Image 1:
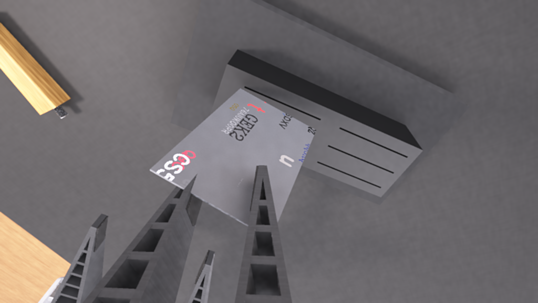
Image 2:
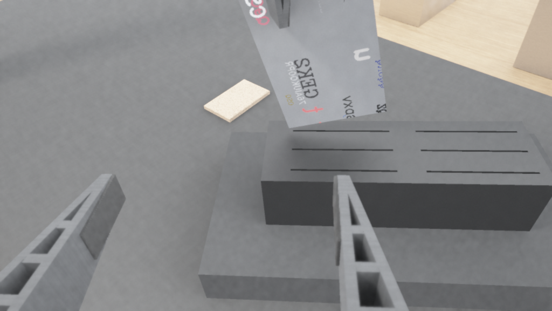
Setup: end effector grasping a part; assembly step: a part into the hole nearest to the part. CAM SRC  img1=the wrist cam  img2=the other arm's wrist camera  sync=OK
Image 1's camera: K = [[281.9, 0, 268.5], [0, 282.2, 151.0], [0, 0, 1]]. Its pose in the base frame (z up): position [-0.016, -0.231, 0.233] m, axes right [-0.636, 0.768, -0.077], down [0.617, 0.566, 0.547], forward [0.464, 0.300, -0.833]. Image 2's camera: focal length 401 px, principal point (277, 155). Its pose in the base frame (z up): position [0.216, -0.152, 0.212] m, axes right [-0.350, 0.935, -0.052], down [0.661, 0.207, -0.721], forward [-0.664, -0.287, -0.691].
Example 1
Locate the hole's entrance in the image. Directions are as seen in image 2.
(340, 131)
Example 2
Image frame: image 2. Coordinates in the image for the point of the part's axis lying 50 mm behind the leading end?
(317, 45)
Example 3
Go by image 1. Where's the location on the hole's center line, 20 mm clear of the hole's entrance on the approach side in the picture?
(282, 117)
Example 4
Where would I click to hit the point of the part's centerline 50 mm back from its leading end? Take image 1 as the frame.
(246, 153)
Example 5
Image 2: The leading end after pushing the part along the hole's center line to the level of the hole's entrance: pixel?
(335, 132)
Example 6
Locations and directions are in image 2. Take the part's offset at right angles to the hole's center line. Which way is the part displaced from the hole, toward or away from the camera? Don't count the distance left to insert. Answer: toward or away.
toward
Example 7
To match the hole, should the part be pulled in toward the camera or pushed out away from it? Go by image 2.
Pushed out
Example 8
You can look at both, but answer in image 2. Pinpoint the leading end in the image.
(336, 119)
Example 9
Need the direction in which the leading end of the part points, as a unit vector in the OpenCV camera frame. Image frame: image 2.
[0.28, 0.61, 0.74]
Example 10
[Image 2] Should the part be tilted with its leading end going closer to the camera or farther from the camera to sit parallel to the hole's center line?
closer
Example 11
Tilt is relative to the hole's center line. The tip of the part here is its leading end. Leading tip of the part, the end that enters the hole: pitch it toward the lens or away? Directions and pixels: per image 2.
Toward the lens
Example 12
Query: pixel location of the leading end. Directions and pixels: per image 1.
(277, 109)
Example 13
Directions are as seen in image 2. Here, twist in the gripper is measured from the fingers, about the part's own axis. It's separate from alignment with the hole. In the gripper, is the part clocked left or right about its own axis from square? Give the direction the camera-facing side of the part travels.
left
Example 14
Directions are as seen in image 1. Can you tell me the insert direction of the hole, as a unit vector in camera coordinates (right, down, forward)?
[0.08, -0.55, 0.83]
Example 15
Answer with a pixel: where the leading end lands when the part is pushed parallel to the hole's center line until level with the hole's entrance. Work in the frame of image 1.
(278, 103)
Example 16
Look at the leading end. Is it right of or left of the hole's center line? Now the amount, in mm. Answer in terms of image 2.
left, 2.8 mm
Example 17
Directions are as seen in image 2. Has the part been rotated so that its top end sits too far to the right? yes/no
no
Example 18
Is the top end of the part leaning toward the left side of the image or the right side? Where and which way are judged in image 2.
Left side
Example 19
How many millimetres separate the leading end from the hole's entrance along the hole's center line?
9.2 mm
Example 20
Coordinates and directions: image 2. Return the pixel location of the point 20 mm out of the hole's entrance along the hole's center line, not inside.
(342, 102)
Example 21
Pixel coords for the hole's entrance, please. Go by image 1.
(283, 103)
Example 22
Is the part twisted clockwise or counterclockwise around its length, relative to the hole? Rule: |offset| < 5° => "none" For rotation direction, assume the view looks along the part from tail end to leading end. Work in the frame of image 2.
none
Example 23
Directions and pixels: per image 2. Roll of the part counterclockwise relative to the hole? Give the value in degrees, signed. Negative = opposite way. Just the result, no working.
0
